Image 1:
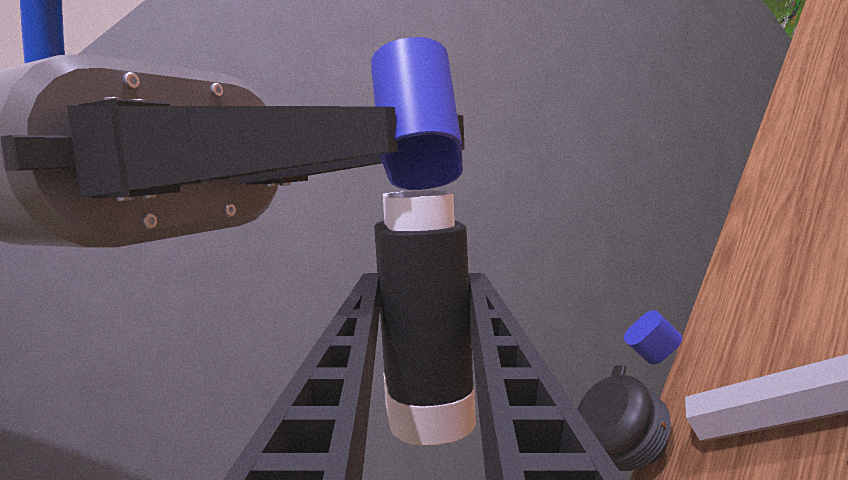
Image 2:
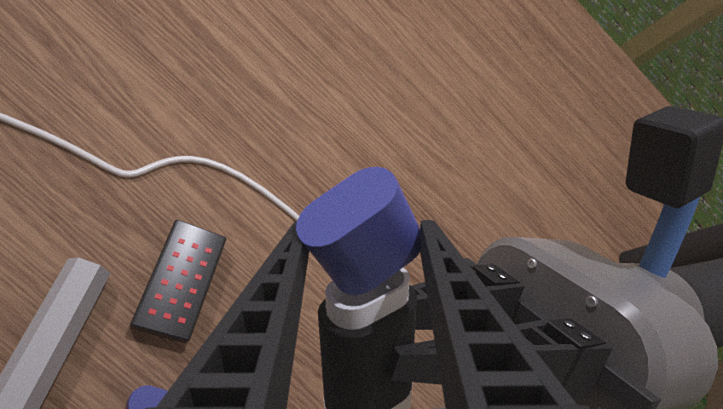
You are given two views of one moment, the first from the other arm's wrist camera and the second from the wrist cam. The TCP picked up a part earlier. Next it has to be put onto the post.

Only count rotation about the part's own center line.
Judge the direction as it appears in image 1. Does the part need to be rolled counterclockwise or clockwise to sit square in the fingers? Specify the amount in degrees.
28° counterclockwise

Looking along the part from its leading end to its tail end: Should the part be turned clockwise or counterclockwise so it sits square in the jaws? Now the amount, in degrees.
28° counterclockwise

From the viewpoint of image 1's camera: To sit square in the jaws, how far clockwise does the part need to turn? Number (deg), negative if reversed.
-28

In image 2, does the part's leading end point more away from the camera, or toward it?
Away

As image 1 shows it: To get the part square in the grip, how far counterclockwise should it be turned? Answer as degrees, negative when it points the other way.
28
